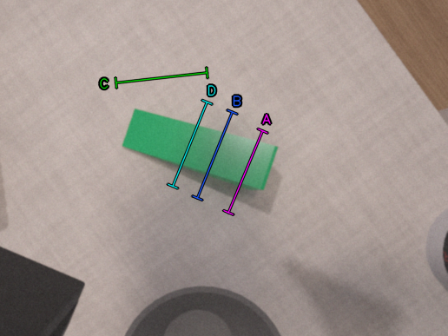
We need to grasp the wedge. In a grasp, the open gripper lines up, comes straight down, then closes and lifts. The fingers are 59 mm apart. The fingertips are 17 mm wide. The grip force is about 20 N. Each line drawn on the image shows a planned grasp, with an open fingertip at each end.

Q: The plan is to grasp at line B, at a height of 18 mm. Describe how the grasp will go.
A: It's held firmly, and lifts cleanly.
